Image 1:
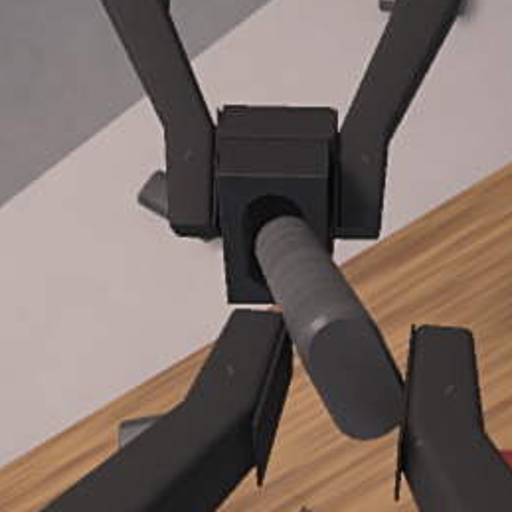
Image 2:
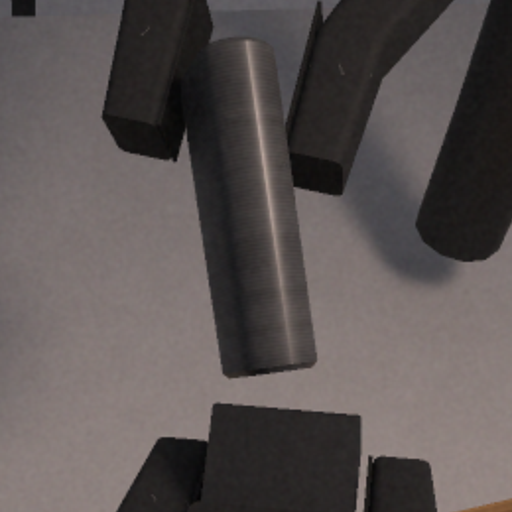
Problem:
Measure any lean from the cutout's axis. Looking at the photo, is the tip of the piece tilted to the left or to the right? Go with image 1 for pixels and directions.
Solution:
To the left.

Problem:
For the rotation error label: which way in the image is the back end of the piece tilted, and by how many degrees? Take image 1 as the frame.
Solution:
Right, 11°

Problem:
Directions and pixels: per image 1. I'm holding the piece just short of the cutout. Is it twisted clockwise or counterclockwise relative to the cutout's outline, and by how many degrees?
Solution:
Counterclockwise, 24 degrees.

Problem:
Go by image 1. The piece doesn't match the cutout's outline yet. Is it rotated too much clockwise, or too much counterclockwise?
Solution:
It's rotated too much counterclockwise.

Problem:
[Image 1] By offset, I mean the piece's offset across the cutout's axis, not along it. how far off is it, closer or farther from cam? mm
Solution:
closer, 1 mm

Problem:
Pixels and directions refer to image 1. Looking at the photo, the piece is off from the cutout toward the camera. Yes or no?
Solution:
Yes

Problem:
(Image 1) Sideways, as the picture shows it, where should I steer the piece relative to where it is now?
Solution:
Further left

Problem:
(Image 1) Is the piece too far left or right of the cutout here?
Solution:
right

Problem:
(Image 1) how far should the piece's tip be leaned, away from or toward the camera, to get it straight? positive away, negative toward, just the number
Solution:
-17°

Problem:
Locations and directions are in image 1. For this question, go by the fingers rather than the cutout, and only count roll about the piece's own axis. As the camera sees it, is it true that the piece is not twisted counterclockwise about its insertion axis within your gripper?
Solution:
No

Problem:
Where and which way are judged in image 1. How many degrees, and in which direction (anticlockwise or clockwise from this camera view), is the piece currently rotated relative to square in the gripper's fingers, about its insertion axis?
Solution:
27°, anticlockwise

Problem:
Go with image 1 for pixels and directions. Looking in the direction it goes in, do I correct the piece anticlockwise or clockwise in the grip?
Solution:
clockwise
